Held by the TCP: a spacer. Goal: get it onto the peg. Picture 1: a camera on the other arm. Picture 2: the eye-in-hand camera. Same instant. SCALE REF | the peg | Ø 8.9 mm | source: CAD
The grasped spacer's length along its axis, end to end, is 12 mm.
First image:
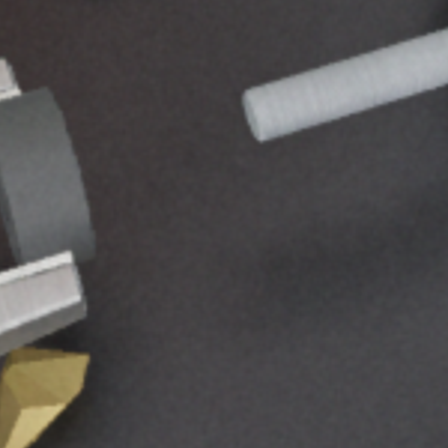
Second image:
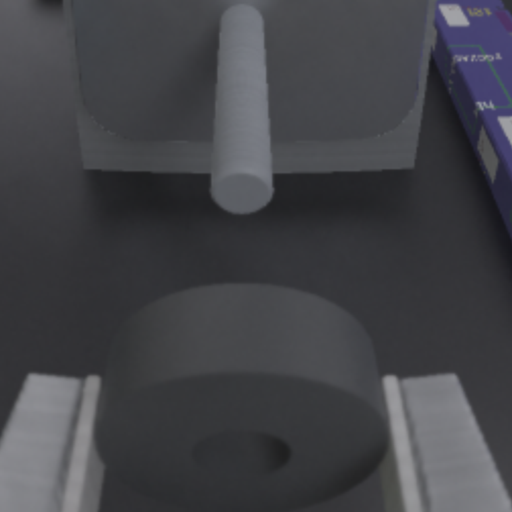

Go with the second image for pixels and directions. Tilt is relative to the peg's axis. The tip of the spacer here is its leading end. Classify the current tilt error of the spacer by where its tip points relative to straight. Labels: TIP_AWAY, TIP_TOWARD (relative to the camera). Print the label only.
TIP_AWAY

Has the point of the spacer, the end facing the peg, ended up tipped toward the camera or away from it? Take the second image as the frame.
Away from it

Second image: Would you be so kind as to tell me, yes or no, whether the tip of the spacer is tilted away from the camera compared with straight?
Yes
